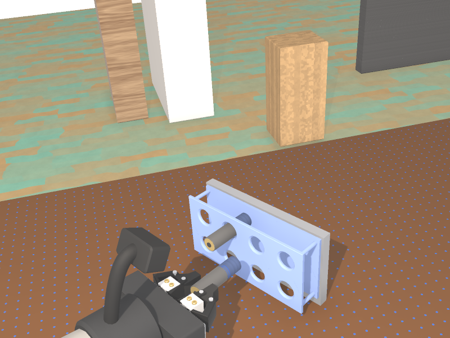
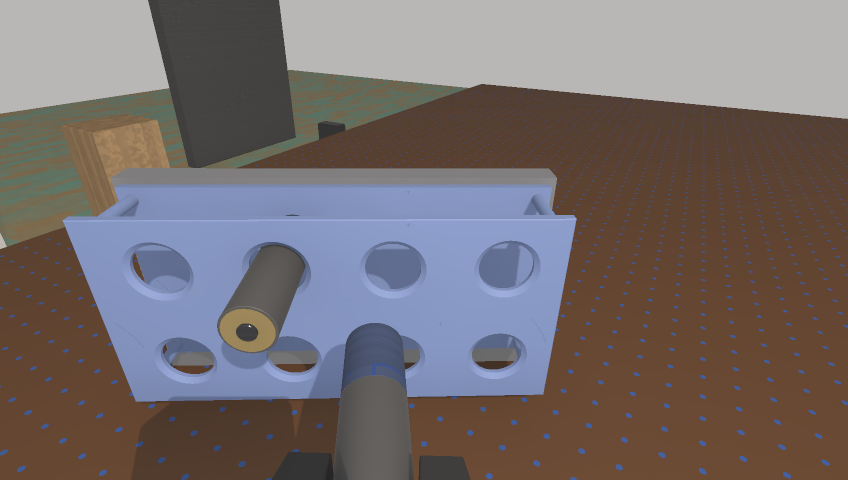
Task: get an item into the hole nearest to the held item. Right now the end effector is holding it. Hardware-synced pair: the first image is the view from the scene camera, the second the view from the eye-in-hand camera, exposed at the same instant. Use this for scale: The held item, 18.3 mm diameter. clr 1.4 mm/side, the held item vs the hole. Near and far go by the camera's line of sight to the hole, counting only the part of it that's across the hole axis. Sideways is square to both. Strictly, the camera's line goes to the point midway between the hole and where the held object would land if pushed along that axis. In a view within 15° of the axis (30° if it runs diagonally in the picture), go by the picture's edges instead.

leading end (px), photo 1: [235, 263]
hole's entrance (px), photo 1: [256, 245]
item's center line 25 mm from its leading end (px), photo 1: [220, 274]
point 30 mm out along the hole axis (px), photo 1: [238, 258]
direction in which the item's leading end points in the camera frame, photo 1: [0.65, -0.37, 0.66]
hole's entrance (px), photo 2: [393, 270]
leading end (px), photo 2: [374, 345]
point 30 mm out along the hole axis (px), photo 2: [390, 321]
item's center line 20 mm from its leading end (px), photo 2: [374, 390]
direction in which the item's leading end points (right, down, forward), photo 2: [-0.10, -0.42, 0.90]
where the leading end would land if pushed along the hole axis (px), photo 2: [379, 291]
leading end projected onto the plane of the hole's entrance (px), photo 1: [252, 249]

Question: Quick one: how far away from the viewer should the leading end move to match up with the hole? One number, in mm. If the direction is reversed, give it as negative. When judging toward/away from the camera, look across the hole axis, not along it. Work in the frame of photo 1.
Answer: -10

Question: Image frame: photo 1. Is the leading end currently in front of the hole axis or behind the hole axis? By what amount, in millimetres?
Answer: 10 mm behind

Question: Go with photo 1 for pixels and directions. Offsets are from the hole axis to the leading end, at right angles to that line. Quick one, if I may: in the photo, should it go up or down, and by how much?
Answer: Up, 2 mm

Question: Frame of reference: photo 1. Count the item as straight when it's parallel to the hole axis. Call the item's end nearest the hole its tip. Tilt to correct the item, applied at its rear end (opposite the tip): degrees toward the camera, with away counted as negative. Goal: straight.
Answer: -5°

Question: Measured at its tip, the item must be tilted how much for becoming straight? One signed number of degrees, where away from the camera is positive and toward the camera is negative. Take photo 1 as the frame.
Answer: -5°

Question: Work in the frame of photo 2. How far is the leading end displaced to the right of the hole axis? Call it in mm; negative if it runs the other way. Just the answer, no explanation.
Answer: -4

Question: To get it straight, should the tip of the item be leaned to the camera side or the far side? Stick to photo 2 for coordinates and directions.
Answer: Lean it 3° to the camera side.
